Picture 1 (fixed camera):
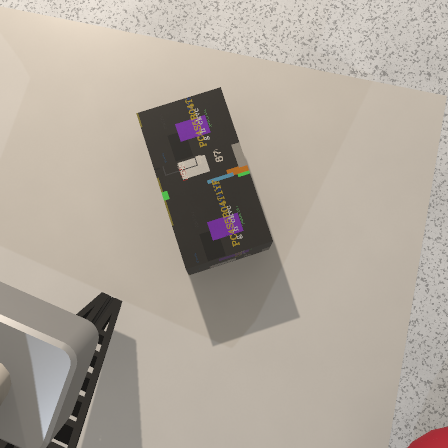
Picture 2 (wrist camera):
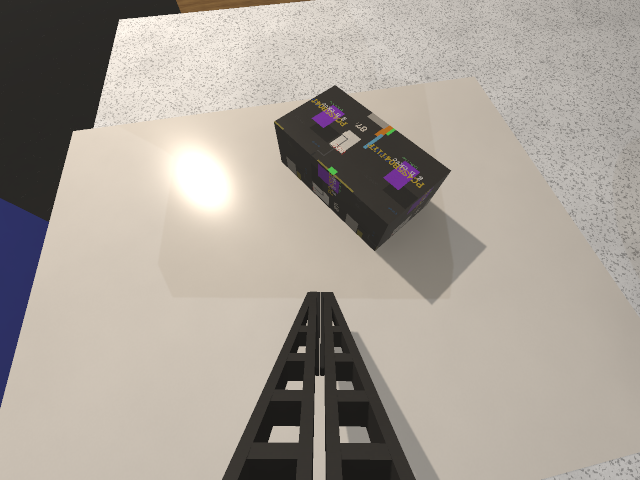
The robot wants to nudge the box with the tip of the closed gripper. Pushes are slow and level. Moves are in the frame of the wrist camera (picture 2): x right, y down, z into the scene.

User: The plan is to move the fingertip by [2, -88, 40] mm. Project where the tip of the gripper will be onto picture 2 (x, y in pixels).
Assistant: [323, 139]

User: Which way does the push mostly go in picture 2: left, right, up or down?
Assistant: up

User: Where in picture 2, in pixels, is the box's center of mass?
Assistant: [354, 165]

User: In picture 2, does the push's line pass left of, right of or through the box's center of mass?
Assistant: Left of it

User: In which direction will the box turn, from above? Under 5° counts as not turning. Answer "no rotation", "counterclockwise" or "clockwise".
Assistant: clockwise
